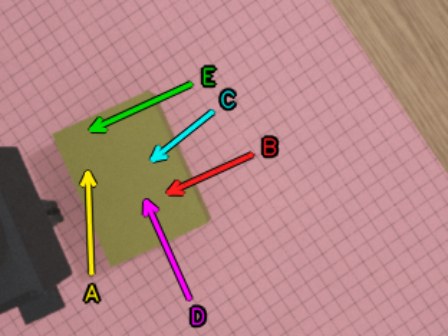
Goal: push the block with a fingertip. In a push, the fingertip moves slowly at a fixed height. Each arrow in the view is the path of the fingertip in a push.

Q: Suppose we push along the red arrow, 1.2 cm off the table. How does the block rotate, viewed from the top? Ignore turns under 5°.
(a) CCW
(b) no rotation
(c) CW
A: c
